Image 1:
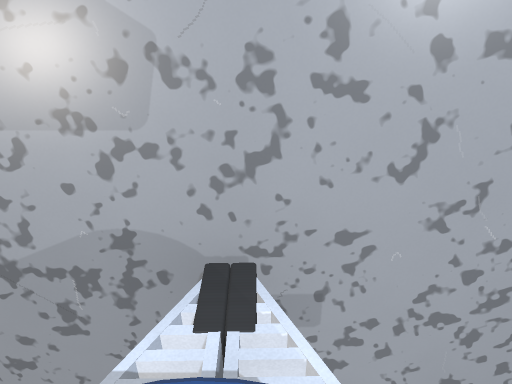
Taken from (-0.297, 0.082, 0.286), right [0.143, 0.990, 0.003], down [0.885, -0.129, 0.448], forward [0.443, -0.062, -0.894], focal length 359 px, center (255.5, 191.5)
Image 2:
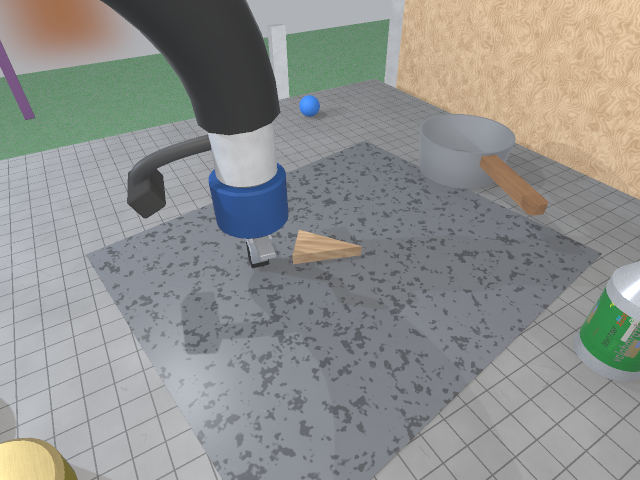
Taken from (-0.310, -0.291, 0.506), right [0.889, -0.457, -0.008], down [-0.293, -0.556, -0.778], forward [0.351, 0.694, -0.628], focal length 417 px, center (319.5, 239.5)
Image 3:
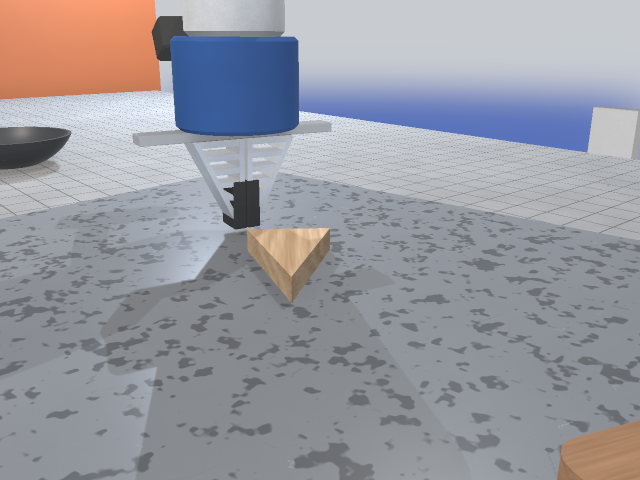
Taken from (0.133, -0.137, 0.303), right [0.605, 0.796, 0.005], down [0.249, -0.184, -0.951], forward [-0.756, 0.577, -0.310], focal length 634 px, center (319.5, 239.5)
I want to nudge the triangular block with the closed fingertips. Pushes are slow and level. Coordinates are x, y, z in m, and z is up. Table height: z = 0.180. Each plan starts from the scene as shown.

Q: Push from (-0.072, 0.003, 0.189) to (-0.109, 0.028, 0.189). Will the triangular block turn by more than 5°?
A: No.

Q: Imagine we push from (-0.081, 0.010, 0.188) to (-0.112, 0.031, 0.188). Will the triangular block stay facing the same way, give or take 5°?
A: Yes.

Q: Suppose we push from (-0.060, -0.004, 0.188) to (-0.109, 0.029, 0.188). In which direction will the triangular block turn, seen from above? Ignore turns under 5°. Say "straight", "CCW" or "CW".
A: straight

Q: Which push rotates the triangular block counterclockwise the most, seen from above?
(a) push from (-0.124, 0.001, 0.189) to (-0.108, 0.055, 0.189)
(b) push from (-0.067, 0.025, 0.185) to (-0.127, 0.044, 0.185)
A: (a)

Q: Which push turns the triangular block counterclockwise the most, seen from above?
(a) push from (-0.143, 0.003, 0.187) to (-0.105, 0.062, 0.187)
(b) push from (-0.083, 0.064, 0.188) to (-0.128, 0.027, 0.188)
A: (a)
